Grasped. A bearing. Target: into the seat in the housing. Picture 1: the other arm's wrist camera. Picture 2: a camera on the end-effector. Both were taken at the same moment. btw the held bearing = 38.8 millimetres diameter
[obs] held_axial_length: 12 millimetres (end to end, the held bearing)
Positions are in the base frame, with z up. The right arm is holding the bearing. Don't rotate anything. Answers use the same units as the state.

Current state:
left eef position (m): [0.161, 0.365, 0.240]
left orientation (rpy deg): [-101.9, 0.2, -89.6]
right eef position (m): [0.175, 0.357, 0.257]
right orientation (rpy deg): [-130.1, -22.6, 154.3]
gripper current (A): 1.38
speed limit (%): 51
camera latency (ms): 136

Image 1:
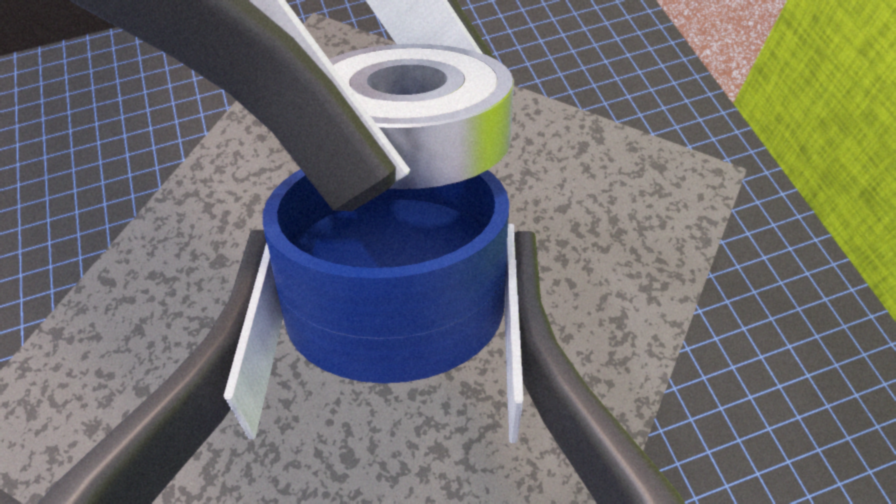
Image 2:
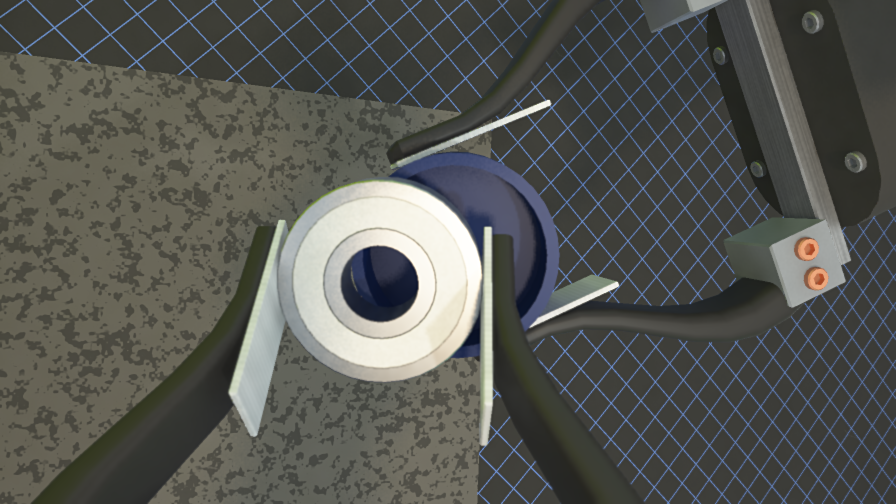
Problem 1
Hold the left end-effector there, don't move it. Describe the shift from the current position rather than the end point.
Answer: [0.000, 0.000, 0.000]

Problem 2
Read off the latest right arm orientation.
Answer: [-130.1, -22.6, 154.3]
